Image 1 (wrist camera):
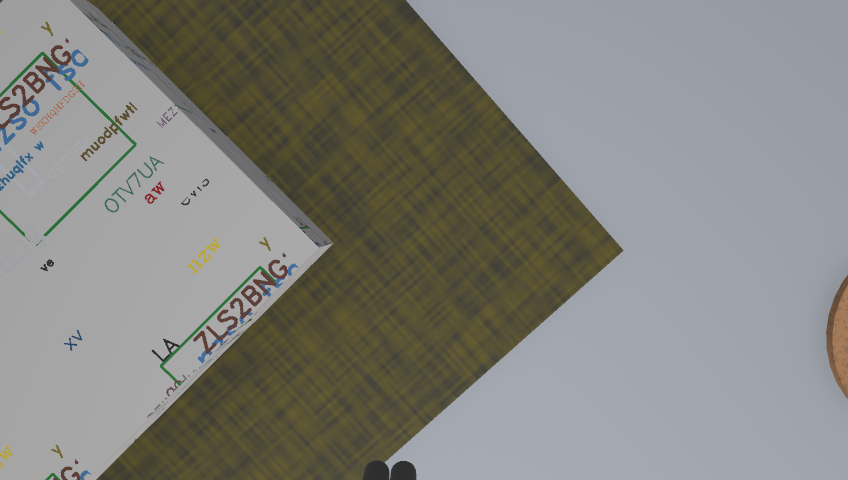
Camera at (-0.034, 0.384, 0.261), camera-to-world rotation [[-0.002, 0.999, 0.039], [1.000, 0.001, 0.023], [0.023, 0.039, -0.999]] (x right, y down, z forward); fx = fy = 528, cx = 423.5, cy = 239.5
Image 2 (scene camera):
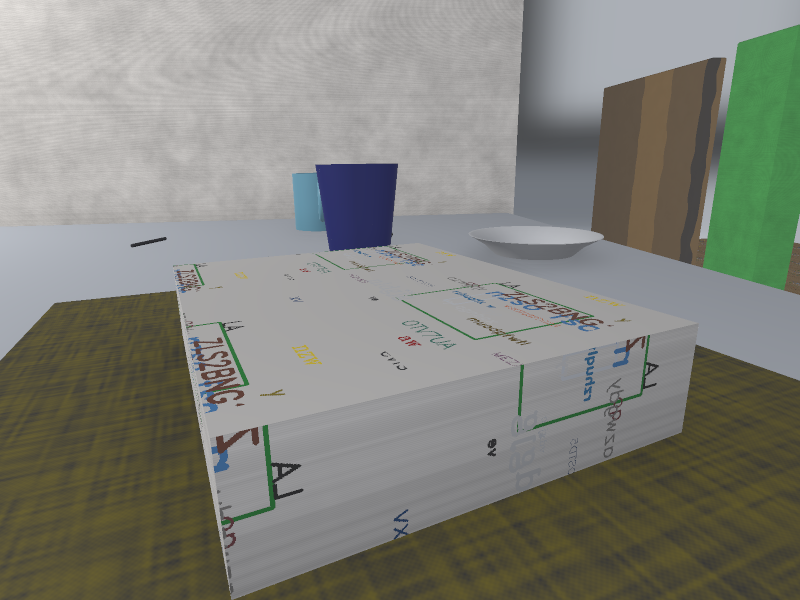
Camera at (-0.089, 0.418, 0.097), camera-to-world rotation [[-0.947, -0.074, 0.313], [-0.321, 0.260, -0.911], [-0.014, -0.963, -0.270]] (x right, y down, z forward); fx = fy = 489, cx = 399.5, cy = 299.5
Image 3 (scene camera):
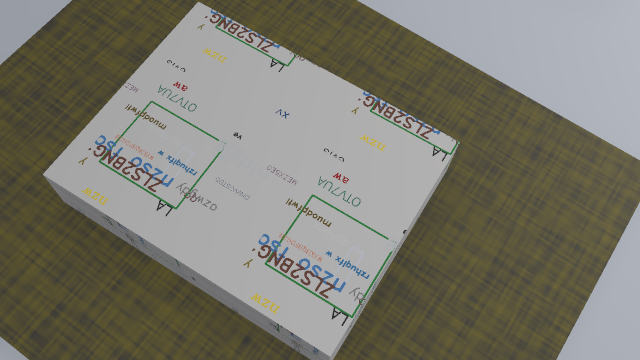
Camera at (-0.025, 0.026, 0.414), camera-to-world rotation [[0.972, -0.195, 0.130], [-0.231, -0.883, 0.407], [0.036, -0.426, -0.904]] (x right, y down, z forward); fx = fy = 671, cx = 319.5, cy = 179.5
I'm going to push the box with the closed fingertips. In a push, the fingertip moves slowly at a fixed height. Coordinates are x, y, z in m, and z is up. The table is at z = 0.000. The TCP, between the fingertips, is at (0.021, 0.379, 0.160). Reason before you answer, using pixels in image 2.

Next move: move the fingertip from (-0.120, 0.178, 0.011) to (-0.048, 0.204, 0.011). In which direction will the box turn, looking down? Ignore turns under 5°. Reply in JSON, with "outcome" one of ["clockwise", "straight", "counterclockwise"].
Center of mass: (372, 330)
Path: (625, 347) to (464, 350)
Looking along the push, its line passes 0.002 m left of the center of mass.
That leaves almost no lever to turn it.
Answer: {"outcome": "straight"}
